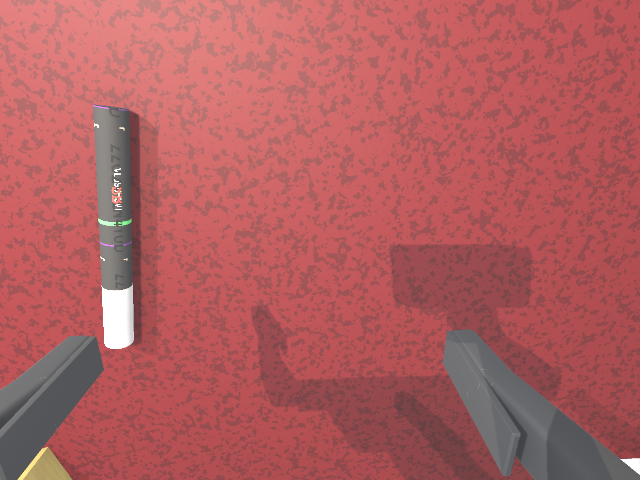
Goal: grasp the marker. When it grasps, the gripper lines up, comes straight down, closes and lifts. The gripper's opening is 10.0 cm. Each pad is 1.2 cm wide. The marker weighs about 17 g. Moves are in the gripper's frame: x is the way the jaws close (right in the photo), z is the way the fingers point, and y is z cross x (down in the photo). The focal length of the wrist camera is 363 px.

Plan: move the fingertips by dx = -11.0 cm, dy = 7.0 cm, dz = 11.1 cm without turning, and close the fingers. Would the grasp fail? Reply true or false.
false
